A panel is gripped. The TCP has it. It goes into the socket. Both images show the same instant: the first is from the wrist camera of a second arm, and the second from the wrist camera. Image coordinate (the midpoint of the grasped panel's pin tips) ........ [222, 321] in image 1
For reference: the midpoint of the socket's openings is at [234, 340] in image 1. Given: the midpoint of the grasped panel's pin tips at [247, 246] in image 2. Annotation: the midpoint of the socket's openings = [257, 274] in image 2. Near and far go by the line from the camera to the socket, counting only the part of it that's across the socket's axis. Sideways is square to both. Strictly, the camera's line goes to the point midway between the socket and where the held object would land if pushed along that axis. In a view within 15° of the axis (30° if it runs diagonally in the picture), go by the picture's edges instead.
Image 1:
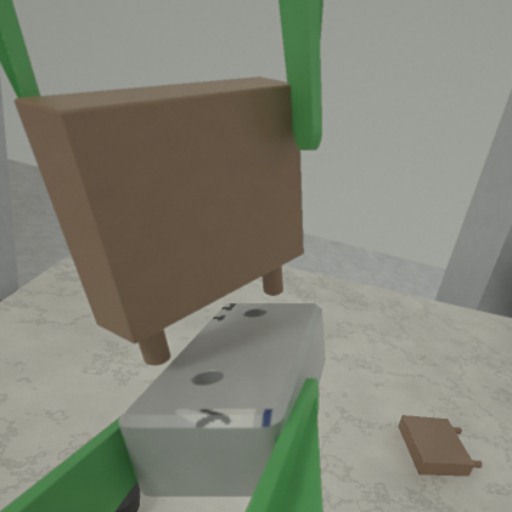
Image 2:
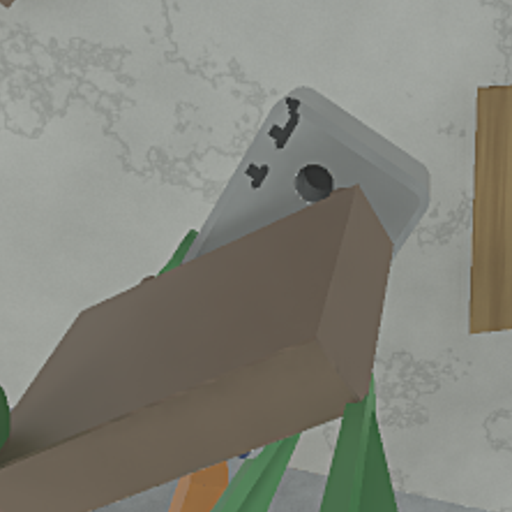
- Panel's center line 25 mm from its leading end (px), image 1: [208, 238]
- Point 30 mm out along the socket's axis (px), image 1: [216, 229]
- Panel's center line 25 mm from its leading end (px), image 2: [214, 318]
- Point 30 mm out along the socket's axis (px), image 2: [223, 331]
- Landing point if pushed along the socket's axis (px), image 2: [250, 241]
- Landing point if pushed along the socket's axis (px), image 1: [224, 333]

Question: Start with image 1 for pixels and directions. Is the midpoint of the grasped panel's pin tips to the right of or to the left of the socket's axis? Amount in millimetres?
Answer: 2 mm left

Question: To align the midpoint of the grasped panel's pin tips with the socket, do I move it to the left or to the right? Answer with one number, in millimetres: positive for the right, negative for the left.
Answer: 2

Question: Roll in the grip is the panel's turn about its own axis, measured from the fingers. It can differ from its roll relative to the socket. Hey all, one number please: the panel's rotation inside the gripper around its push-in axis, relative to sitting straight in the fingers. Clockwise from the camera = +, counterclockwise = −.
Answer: -25.4°

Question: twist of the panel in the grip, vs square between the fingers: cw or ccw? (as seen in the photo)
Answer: ccw

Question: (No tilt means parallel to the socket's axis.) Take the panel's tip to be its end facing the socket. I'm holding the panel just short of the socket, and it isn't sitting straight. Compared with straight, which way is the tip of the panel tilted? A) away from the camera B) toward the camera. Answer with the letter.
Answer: A

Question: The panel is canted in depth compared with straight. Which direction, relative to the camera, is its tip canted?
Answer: Away from the camera

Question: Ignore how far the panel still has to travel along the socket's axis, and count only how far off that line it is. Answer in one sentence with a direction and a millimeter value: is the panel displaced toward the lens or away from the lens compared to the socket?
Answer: It is displaced 6 mm away from the lens.

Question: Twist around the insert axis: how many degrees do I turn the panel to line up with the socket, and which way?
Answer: 29.4°, counterclockwise

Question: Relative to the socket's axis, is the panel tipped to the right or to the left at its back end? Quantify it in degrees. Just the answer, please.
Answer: 0.5° right

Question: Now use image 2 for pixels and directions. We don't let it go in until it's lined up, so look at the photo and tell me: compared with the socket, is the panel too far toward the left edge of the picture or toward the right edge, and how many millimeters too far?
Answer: Toward the left edge, 1 mm

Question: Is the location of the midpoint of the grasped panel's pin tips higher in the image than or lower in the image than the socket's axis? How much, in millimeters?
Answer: 7 mm higher

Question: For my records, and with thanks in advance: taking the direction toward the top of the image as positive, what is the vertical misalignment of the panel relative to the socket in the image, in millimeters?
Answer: +7 mm
